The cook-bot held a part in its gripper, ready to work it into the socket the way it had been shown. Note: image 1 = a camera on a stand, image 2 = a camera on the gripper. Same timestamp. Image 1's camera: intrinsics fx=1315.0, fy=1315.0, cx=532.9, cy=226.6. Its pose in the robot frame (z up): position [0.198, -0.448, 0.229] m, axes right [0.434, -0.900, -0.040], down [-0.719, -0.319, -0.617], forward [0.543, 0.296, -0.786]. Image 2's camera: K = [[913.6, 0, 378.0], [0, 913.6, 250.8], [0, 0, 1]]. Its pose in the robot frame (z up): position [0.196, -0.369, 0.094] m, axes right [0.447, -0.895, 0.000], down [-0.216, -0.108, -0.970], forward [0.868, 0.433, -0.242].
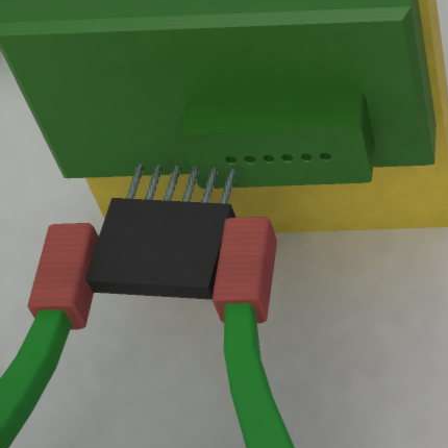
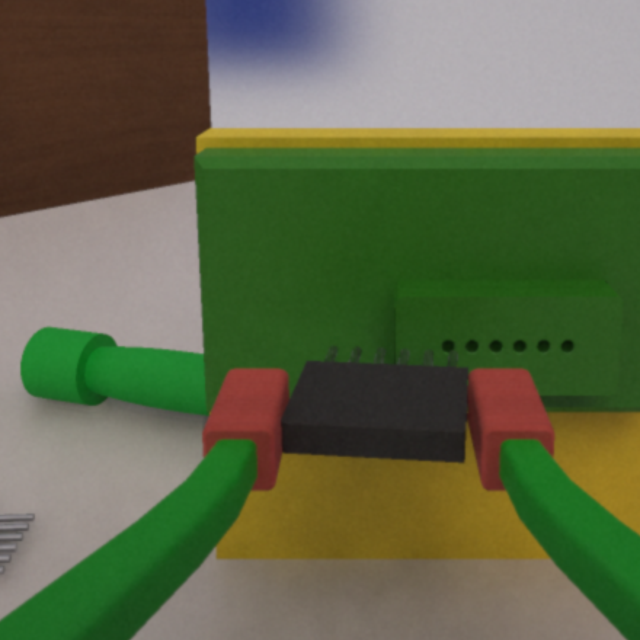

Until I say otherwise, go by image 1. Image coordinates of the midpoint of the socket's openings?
x=278, y=158

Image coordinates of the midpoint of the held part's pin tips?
x=186, y=168

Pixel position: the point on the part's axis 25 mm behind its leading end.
x=151, y=283

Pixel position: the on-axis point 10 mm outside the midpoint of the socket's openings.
x=272, y=200

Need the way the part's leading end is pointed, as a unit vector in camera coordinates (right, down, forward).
[0.09, -0.82, 0.56]

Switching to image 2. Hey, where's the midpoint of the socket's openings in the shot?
x=508, y=346

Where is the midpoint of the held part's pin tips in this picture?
x=393, y=352

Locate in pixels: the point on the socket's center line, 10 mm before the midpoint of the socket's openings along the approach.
x=518, y=372

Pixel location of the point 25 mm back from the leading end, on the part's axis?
x=373, y=436

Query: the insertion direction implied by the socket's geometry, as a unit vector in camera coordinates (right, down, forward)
[0.00, -0.24, 0.97]

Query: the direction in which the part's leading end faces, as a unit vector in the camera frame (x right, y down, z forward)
[0.11, -0.30, 0.95]

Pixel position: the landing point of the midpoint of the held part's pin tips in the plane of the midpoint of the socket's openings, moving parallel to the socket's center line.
x=392, y=349

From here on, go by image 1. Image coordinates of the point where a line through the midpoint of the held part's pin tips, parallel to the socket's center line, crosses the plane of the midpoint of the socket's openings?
x=187, y=163

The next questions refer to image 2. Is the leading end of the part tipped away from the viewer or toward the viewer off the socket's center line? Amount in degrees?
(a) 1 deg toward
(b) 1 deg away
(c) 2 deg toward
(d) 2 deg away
c

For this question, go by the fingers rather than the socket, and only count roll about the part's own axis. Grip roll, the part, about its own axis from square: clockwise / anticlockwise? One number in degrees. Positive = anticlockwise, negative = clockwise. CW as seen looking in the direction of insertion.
0

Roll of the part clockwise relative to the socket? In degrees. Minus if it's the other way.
0

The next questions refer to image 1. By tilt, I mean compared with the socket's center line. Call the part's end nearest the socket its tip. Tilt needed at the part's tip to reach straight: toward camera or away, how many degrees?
Away, 5°
